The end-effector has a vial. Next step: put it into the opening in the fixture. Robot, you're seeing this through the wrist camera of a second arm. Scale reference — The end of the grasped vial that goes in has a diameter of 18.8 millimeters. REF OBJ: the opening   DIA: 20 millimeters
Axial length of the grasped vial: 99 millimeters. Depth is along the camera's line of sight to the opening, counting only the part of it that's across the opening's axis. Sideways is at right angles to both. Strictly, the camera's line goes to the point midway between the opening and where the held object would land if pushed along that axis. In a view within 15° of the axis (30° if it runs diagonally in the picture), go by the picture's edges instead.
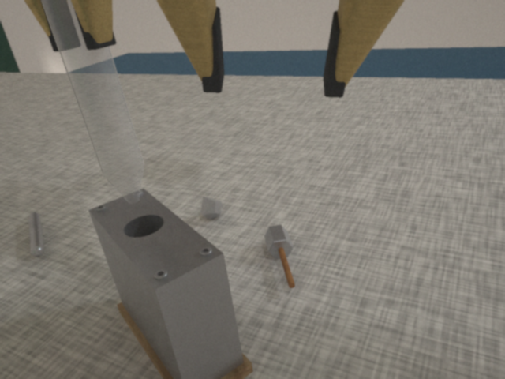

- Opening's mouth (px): [143, 225]
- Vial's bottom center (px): [134, 201]
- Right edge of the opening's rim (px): [163, 219]
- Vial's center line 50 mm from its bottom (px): [100, 98]
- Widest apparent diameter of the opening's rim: 42 px
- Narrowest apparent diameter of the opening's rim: 20 px
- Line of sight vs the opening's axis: 59.8°
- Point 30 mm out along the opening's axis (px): [128, 171]
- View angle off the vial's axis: 65.5°
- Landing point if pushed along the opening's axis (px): [141, 227]
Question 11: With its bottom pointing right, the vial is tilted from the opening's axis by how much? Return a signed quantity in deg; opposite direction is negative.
1.3
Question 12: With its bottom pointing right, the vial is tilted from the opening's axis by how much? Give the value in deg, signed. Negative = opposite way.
1.3
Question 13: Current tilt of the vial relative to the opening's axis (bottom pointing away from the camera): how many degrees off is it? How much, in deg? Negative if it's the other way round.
-2.2
